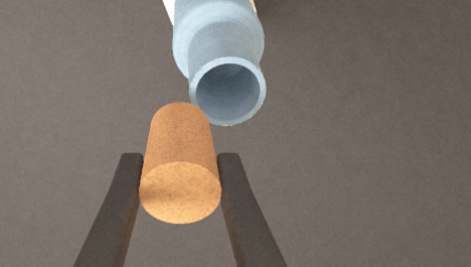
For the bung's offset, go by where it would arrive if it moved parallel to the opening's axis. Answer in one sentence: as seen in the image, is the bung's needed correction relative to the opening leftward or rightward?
Its needed correction is rightward.
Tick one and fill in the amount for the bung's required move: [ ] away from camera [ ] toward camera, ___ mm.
Toward camera, 9.2 mm
